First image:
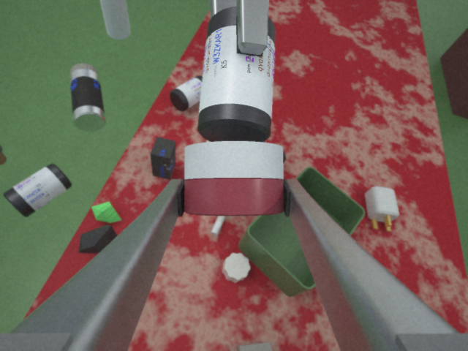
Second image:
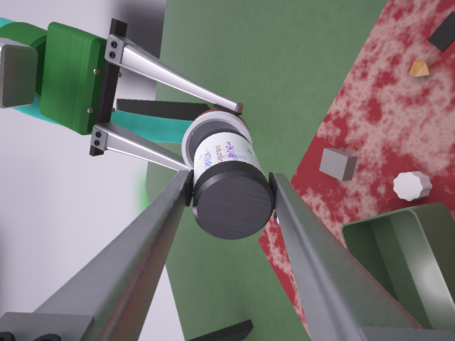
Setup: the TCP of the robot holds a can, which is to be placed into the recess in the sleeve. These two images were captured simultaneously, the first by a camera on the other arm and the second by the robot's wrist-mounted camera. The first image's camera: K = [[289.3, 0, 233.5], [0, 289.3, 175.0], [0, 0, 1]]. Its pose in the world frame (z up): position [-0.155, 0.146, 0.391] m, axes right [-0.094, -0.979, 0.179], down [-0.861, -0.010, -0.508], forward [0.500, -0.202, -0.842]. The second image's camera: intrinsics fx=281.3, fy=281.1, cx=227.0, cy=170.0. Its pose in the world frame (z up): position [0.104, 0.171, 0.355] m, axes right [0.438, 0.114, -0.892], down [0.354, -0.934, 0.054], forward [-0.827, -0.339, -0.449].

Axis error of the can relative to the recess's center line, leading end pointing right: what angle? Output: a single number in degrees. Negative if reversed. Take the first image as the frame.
-4.2

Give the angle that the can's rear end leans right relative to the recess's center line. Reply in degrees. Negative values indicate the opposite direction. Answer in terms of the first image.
4.2

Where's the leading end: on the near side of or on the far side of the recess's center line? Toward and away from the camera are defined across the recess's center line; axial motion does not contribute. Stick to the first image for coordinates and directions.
far side

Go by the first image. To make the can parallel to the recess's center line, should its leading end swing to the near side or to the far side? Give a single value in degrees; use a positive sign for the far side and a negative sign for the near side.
8.4

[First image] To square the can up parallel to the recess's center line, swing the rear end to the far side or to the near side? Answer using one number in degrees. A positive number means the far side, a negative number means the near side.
-8.4
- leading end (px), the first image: (233,136)
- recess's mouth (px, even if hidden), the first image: (233,149)
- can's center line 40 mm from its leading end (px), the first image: (238,69)
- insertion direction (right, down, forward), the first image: [0.00, 1.00, -0.05]
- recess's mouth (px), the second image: (217,150)
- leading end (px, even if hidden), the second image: (223,155)
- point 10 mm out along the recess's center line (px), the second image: (216,154)
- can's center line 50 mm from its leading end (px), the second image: (231,192)
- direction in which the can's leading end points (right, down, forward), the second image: [-0.09, -0.44, 0.89]
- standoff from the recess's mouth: 0.0075 m
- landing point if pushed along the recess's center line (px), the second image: (223,152)
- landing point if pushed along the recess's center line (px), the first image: (233,150)
